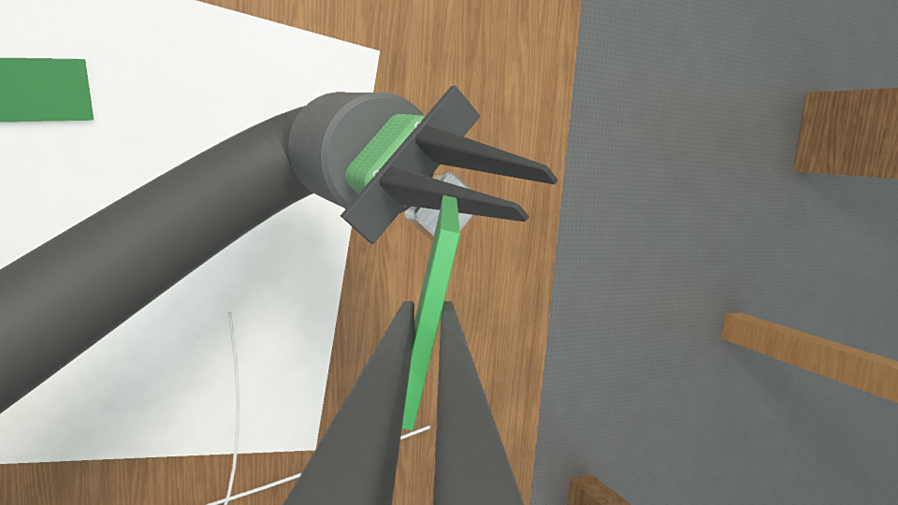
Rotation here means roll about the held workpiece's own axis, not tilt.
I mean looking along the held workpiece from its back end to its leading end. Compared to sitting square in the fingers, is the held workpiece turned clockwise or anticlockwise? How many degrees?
clockwise, 13°
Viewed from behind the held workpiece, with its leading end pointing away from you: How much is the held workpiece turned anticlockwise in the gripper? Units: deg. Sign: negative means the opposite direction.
-13
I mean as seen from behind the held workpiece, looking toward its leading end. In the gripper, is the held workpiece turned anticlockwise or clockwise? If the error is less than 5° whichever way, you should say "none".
clockwise
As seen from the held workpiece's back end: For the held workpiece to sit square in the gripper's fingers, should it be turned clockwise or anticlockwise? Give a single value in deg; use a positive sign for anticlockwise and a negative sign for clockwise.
13
